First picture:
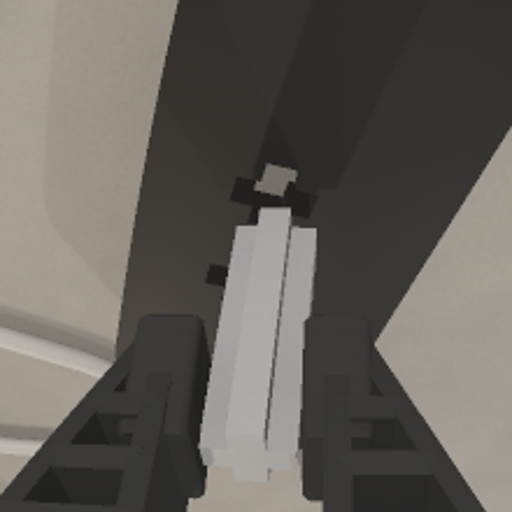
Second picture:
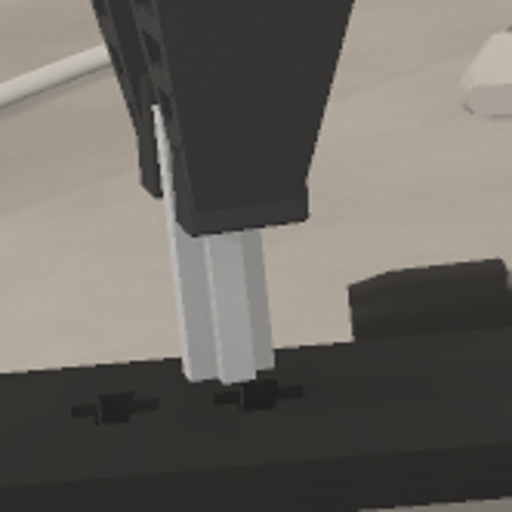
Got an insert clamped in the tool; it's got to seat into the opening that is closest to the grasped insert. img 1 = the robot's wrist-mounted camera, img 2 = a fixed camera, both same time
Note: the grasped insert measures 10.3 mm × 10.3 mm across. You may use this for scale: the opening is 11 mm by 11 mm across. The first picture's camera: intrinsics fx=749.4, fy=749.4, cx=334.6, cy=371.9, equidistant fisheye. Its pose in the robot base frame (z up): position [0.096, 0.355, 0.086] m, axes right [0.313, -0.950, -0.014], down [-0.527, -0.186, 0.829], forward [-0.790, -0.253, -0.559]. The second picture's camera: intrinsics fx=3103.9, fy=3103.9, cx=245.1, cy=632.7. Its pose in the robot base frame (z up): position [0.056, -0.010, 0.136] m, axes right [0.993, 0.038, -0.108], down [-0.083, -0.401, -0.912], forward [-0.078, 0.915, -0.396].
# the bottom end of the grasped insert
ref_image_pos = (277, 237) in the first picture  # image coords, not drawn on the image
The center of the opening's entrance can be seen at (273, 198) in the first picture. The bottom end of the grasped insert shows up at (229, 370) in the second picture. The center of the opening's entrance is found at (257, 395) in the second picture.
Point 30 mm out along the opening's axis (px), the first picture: (255, 392)
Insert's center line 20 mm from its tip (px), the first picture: (260, 362)
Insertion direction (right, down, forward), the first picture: [0.01, -0.83, 0.56]
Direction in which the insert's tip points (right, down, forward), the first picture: [0.05, -0.82, 0.57]
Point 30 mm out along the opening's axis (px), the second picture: (230, 152)
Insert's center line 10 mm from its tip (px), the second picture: (220, 289)
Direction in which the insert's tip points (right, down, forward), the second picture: [0.10, 0.93, 0.36]
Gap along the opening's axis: 4.0 mm
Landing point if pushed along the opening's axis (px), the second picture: (233, 401)
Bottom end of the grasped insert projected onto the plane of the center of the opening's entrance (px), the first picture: (279, 215)

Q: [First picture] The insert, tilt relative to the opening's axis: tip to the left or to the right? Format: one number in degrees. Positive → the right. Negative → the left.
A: 2

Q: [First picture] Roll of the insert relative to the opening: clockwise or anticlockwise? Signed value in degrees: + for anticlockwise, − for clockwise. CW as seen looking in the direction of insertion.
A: 17

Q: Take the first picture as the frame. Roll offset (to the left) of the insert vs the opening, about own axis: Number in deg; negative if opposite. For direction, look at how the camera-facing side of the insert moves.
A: 17

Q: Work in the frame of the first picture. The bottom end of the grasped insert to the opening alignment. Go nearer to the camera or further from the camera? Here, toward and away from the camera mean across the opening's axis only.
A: Nearer

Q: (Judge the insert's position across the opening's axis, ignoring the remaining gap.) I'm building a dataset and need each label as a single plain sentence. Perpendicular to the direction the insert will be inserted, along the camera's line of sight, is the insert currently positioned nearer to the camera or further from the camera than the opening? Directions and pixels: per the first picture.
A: It is positioned further from the camera.

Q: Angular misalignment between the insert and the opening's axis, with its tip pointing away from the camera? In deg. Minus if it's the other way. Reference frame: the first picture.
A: 0

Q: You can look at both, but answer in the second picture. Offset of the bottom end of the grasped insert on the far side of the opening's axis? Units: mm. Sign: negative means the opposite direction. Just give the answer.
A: -1.3

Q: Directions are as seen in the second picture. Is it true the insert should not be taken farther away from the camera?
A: No
